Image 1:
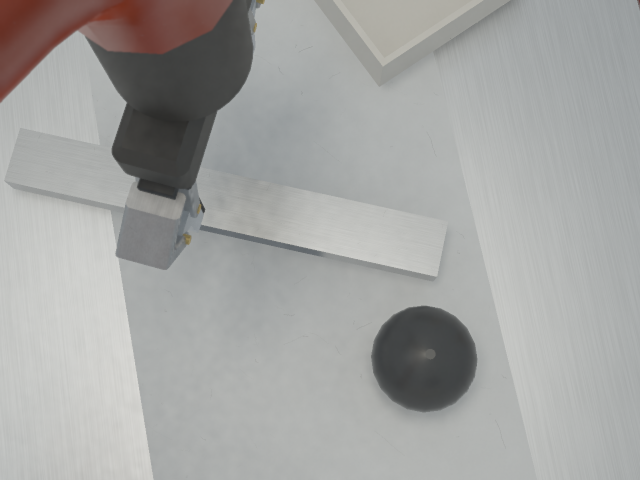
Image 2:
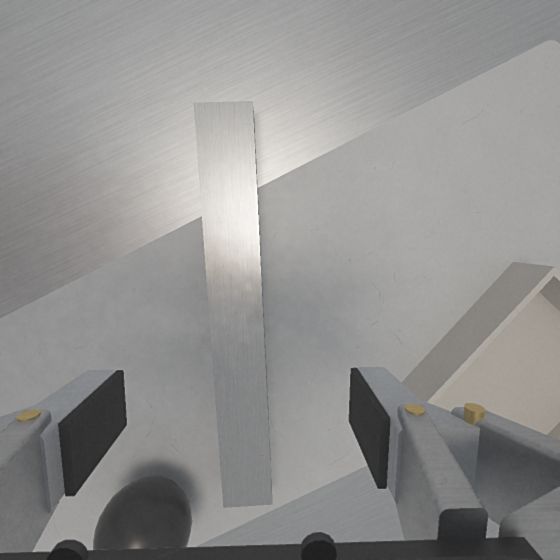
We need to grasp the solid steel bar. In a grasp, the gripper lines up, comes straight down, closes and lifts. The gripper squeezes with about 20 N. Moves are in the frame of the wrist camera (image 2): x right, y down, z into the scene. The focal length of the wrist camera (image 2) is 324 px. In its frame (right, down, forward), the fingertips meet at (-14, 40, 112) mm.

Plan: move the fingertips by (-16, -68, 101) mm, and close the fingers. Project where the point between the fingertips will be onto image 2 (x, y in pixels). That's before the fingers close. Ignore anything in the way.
(234, 238)

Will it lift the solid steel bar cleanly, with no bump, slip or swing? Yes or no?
No

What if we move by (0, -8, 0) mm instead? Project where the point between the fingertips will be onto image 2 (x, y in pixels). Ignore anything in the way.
(239, 372)

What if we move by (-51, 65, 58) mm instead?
(156, 480)

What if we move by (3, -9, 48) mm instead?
(257, 342)

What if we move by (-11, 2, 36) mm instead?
(226, 372)

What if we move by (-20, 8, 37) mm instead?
(204, 384)

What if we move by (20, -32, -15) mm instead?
(299, 306)

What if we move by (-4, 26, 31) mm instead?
(239, 428)

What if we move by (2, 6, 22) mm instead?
(250, 391)
